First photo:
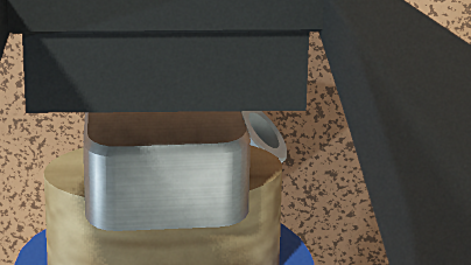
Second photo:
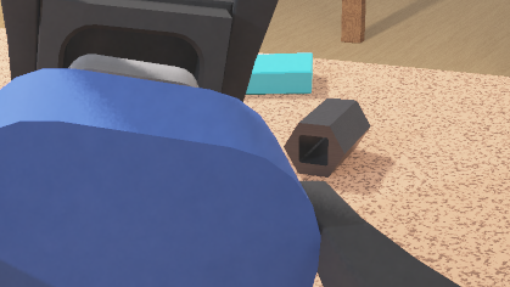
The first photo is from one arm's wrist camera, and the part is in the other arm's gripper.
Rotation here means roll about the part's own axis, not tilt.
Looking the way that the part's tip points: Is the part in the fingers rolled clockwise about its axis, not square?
yes
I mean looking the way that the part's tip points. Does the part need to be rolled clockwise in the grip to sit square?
no
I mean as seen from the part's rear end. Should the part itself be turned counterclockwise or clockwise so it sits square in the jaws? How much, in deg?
counterclockwise, 8°
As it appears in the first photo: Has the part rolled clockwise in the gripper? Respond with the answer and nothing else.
no
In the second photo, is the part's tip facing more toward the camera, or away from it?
away
